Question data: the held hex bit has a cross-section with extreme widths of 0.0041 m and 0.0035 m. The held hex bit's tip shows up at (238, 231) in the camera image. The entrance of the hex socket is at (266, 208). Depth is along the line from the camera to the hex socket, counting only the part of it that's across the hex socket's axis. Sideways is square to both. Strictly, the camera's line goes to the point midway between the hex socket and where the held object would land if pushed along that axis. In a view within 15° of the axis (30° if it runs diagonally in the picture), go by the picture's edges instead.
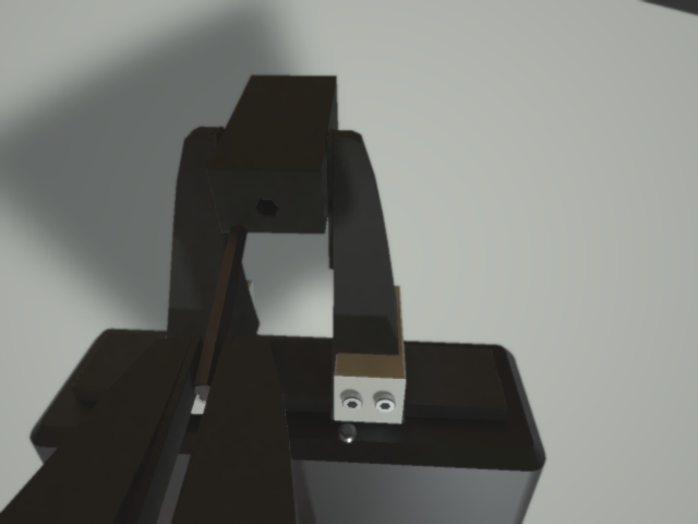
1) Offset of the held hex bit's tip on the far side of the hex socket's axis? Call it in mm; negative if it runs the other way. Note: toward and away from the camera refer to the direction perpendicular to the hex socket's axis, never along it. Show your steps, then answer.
Tip at (238, 231), hex socket at (266, 208)
Gap along the axis ≈ 2.1 mm
Pushed straight in, it lands at (240, 225)
Its miss has a component of 23.6 px away from the camera
Scale that way ≈ 3.71 px/mm
Offset = 23.6 / 3.71 = 6.4 mm
Answer: 6.4
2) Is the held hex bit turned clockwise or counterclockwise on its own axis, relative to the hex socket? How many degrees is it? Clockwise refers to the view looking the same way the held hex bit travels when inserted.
counterclockwise, 11°
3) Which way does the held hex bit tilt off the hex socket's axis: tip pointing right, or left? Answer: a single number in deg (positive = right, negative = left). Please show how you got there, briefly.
Tip at (238, 231)
30 mm back along its center line: (214, 347)
If it were straight, that would be at (199, 346)
The difference has a component of 14.2 px right
At about 6.27 px/mm, that's 14.2 / 6.27 = 2.3 mm
Its back end leans asin(2.3 / 30) = 4° that way, so its tip points left
Answer: -4
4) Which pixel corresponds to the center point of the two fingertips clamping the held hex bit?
(216, 347)
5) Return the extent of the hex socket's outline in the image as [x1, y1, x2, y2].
[255, 200, 277, 216]
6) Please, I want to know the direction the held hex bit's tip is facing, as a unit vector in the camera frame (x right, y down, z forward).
[-0.03, -0.67, 0.74]
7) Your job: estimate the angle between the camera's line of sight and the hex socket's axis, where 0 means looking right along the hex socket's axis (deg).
38°
